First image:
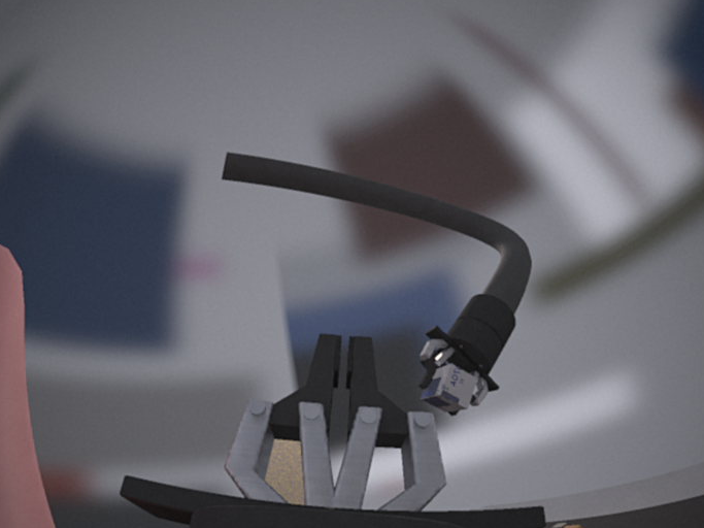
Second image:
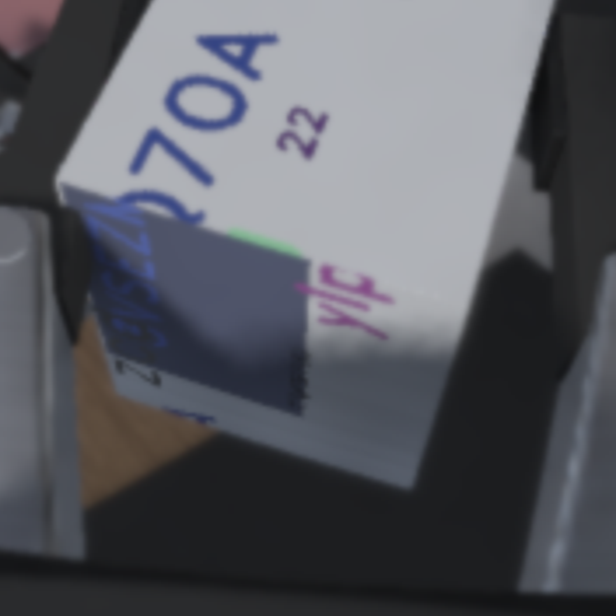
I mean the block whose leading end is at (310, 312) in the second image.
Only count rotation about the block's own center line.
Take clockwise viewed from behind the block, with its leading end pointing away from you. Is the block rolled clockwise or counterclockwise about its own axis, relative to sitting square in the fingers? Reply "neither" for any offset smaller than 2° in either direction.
clockwise
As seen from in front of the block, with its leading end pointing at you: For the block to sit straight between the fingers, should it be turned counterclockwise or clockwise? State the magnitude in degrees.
clockwise, 14°
